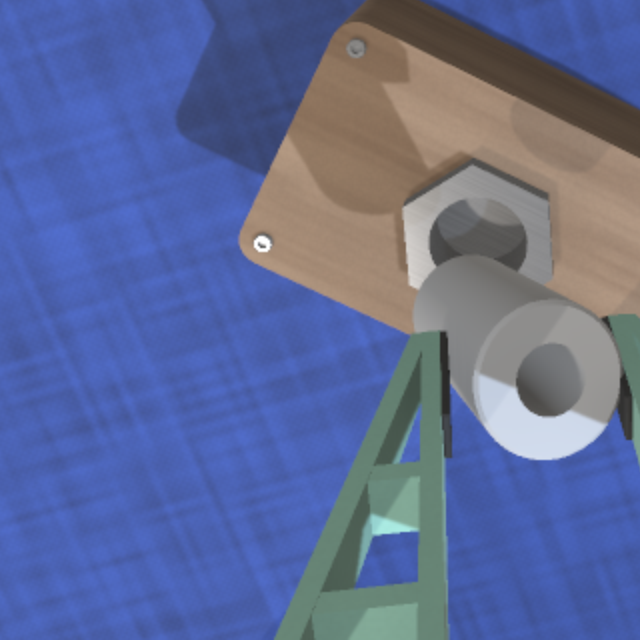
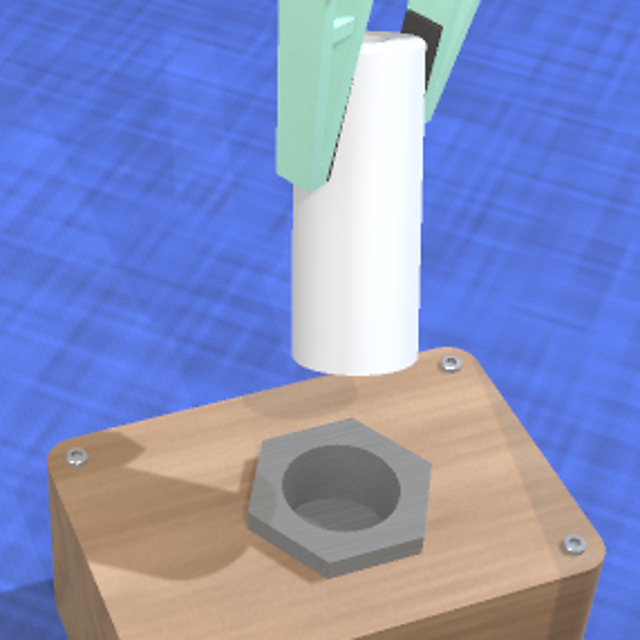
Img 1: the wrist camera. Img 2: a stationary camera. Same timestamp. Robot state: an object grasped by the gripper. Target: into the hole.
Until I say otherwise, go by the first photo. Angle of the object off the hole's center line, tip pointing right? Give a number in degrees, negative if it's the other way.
-13

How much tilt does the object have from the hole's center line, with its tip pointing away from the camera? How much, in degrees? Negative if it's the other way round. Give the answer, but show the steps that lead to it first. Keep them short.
Tip at (469, 312)
50 mm back along its center line: (547, 377)
If it were straight, that would be at (437, 500)
The difference has a component of 118.0 px towards the camera
At about 6.7 px/mm, that's 118.0 / 6.7 = 17.6 mm
Its back end leans asin(17.6 / 50) = 21° that way, so its tip points away from the camera
Answer: +21

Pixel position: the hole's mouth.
(478, 243)

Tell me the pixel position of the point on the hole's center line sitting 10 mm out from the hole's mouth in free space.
(474, 265)

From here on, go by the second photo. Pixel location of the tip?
(354, 355)

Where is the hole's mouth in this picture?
(341, 487)

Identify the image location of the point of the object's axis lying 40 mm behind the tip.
(358, 113)

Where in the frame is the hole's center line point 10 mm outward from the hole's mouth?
(345, 447)

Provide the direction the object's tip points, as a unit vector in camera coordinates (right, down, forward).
[0.01, 0.95, 0.31]

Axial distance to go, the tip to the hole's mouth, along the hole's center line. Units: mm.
30.6 mm

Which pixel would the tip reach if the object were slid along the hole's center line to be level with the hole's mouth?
(341, 482)

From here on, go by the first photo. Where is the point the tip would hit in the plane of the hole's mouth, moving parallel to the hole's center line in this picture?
(482, 240)

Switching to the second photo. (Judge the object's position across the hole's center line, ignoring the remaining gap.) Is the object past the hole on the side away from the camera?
Yes

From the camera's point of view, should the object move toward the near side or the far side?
Toward the near side.

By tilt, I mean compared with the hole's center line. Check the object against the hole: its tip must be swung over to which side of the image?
Left

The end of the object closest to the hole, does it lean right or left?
It leans right.
